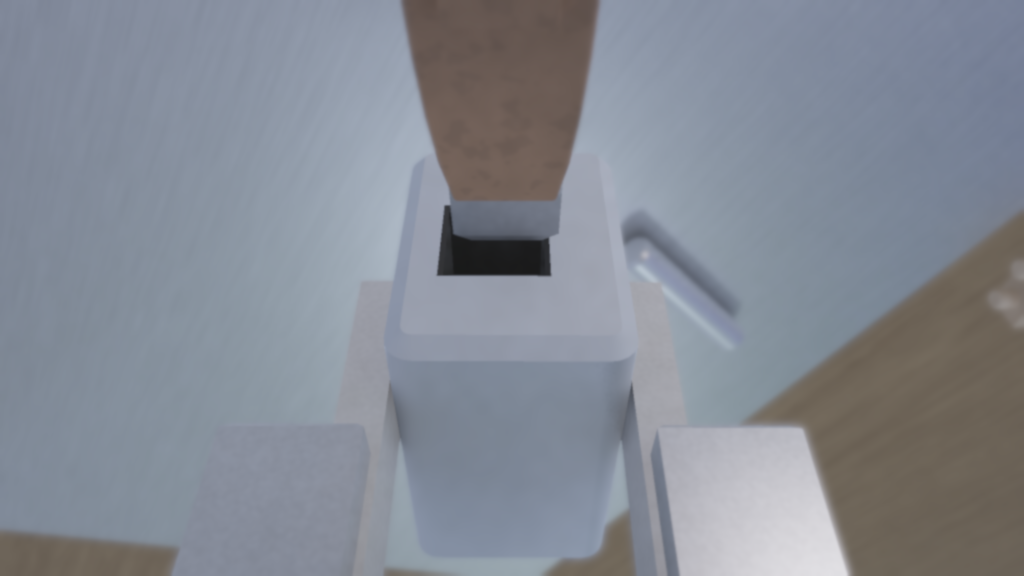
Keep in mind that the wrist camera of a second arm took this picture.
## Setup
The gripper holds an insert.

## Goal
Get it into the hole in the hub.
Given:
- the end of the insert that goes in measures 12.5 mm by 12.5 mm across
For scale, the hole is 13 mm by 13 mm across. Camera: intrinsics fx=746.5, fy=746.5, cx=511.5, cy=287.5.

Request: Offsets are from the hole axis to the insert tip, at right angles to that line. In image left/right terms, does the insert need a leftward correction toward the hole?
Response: Yes
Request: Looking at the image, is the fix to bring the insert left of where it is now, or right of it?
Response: The fix is to bring it left.
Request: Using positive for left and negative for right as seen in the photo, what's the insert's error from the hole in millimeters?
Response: -2 mm
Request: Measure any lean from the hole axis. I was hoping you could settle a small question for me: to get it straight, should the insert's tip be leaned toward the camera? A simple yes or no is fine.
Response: Yes
